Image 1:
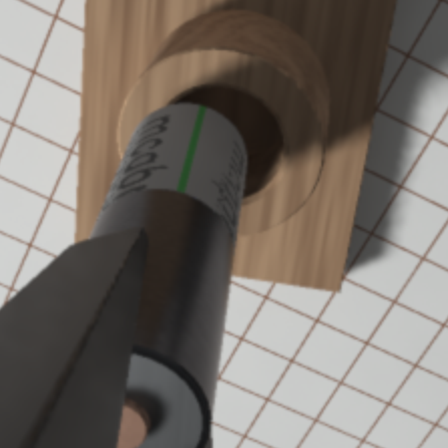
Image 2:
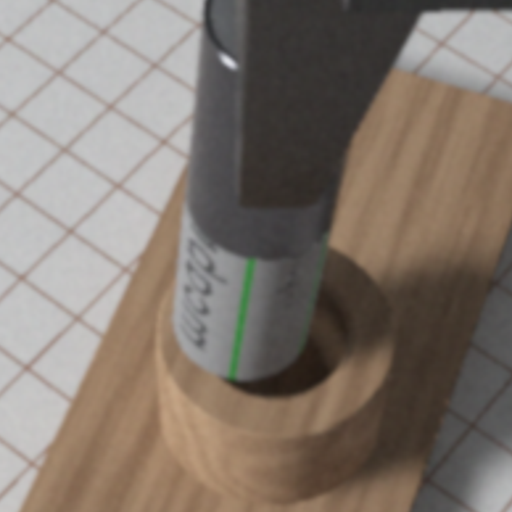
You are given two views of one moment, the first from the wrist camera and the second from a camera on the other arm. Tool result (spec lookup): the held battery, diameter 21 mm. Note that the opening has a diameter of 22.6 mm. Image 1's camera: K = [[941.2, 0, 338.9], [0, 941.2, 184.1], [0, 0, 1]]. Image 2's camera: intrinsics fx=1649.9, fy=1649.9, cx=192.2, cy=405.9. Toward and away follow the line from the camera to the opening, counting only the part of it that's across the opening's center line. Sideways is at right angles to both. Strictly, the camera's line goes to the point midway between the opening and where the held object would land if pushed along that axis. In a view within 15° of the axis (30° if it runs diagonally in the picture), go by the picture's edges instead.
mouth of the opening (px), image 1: (220, 147)
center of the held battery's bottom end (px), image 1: (188, 157)
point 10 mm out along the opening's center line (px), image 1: (212, 171)
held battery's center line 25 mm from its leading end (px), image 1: (169, 225)
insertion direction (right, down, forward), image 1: [0.03, -0.44, 0.90]
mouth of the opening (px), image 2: (276, 331)
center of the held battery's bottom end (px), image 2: (240, 321)
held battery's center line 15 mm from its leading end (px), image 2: (249, 269)
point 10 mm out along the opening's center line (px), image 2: (279, 296)
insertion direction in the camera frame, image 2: [0.00, 0.49, 0.87]
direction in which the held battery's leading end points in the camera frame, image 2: [-0.06, 0.47, 0.88]
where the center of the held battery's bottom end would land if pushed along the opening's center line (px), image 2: (240, 330)
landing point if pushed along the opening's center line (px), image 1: (190, 151)
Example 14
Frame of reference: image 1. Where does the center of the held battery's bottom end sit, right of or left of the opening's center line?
left
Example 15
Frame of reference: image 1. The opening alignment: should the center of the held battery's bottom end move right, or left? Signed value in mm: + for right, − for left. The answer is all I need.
4.8
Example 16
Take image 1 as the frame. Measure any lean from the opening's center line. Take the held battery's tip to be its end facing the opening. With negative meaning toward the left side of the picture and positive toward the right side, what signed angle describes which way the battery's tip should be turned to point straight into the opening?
+3°
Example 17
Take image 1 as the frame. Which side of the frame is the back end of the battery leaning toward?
Right
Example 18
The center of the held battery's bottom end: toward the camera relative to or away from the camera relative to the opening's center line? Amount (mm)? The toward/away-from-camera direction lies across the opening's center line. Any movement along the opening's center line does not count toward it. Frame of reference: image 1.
3.0 mm away
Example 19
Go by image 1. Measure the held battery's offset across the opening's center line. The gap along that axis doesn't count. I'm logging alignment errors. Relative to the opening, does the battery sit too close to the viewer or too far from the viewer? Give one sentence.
It sits too far from the viewer.
